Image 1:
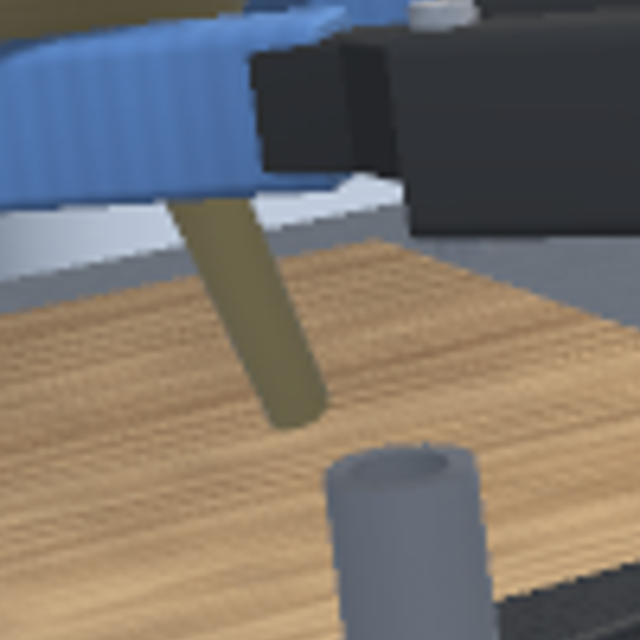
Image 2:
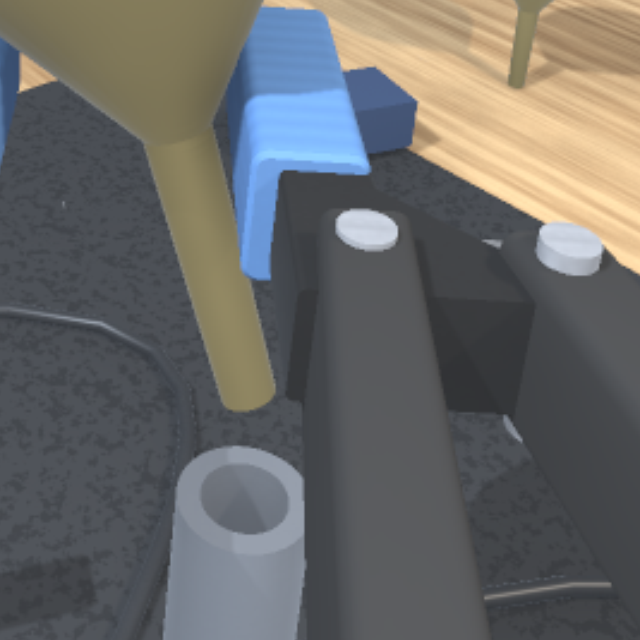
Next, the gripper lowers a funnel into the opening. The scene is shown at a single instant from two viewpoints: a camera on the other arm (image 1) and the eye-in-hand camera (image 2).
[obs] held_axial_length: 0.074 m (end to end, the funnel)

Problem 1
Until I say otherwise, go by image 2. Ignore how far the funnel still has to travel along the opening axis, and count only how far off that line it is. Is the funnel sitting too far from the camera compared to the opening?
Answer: Yes
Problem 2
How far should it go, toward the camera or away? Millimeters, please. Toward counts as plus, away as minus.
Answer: +9 mm
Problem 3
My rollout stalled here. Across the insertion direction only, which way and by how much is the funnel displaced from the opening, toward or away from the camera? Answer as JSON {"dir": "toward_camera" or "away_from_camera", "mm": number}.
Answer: {"dir": "away_from_camera", "mm": 9}
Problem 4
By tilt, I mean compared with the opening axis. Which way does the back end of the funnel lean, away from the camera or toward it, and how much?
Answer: Away from the camera, 6.4 degrees.
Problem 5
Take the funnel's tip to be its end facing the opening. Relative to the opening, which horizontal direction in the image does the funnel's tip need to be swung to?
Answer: Left
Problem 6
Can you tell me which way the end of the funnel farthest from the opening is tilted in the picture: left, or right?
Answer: Left
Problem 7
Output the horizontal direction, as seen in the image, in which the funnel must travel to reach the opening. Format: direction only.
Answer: right
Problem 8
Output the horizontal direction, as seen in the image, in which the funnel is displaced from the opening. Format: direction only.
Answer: left
